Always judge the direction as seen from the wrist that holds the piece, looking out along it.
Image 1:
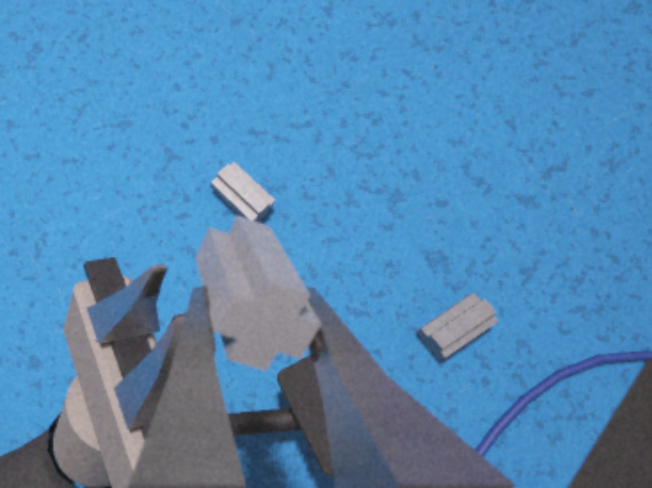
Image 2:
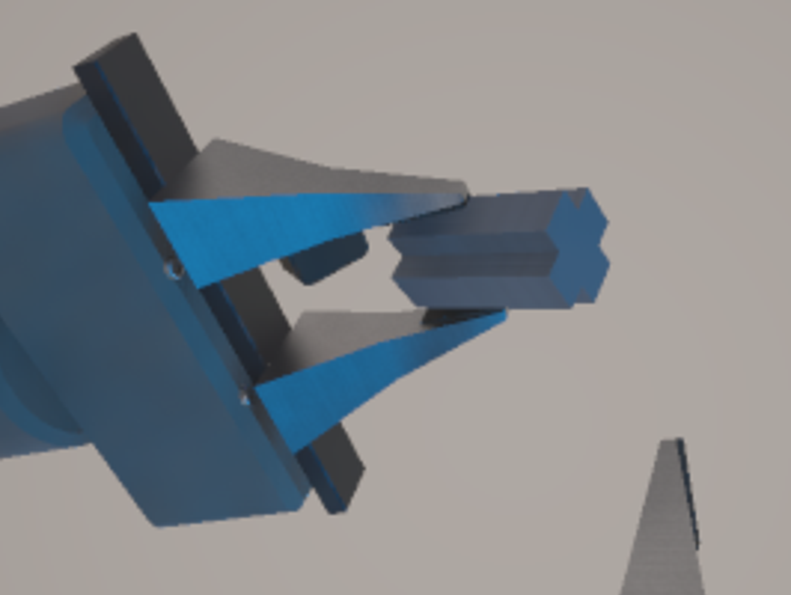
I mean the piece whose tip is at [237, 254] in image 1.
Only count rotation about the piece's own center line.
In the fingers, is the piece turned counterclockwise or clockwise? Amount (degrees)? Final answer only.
Clockwise, 19 degrees

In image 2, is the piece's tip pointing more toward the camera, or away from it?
Toward

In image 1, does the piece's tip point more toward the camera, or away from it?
Away
